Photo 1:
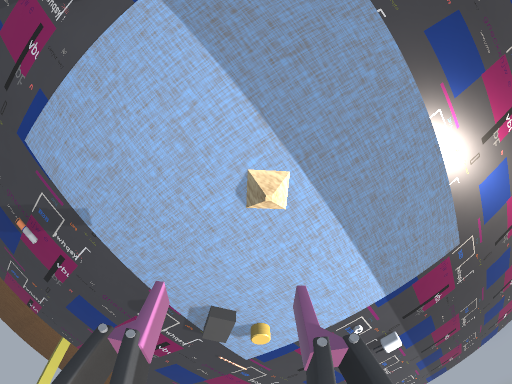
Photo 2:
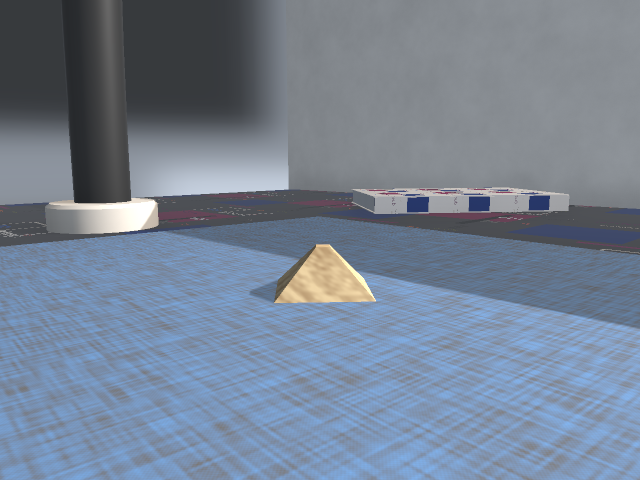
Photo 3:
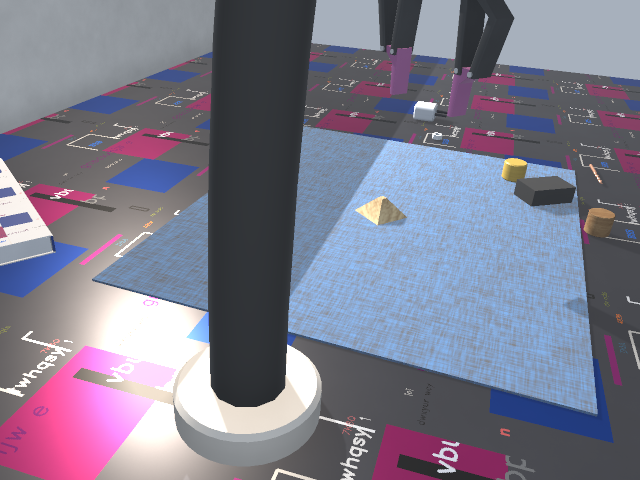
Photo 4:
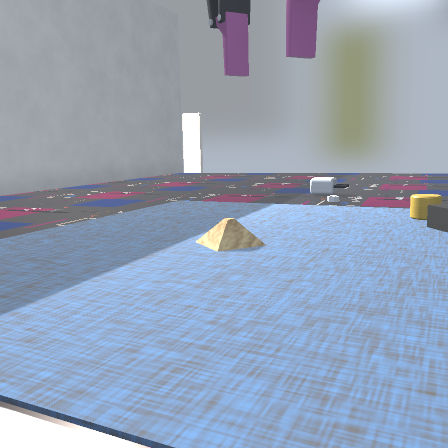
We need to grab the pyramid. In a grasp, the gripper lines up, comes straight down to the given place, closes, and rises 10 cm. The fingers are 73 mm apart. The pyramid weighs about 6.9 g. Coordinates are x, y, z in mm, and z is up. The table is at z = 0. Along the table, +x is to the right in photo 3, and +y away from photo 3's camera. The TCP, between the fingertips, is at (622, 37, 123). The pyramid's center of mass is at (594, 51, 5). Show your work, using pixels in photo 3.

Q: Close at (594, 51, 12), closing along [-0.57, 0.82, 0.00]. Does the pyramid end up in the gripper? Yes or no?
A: Open fingertips: (360, 190) and (405, 217)
Their height above the table: 12 mm
Way in: clear.
The fingers overlap it by 7 mm from their tips.
They meet a corner or a slope.
That's too steep for friction to hold.
Answer: No
